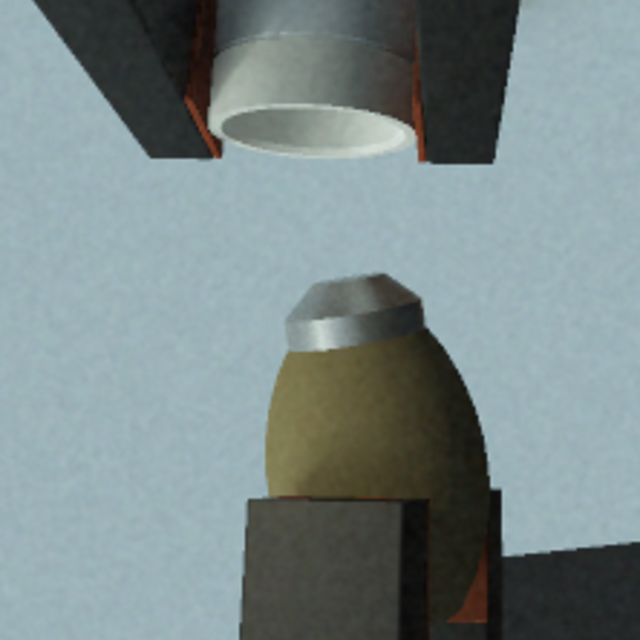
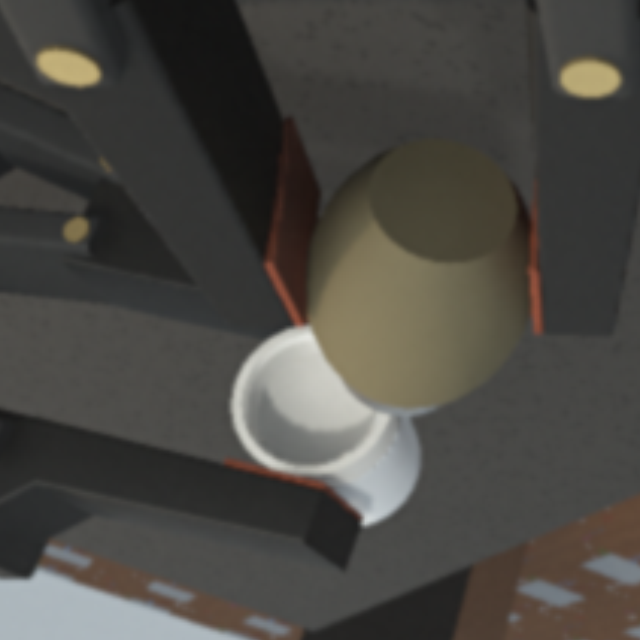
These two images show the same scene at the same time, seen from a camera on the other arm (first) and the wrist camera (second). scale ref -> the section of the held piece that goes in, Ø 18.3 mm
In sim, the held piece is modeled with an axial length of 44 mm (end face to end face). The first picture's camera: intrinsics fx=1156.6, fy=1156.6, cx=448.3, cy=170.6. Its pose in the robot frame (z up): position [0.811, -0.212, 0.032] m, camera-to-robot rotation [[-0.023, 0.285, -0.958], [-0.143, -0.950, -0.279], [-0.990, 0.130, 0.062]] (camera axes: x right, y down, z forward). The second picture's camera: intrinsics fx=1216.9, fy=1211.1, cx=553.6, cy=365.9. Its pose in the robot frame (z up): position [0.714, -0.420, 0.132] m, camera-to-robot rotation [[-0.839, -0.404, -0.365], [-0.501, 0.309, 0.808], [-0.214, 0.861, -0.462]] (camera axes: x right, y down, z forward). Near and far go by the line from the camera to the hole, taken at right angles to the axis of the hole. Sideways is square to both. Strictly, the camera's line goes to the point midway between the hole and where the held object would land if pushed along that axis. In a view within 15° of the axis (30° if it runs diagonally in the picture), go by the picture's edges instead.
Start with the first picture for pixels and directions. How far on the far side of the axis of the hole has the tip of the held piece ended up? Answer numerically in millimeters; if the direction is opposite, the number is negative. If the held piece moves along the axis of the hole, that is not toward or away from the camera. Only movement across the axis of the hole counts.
14.6

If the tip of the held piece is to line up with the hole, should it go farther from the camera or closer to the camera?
Closer

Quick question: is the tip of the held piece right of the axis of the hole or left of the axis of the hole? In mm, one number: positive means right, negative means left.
5.3

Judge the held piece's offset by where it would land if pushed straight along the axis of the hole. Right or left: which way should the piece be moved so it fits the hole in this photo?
left

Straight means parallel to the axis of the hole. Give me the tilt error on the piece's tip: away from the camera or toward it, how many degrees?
Toward the camera, 11°

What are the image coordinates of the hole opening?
(313, 133)

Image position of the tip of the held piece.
(348, 278)

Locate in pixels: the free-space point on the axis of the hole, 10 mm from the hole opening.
(309, 213)

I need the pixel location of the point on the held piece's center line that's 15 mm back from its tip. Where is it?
(365, 391)

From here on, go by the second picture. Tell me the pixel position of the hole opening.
(312, 398)

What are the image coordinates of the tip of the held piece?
(397, 369)

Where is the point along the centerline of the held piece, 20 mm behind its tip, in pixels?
(415, 303)

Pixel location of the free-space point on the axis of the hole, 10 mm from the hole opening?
(299, 376)

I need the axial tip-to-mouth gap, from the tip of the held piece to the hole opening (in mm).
15.6

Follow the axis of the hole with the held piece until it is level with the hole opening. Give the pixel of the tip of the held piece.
(411, 404)

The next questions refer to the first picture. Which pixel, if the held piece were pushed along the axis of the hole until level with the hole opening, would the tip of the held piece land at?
(353, 163)
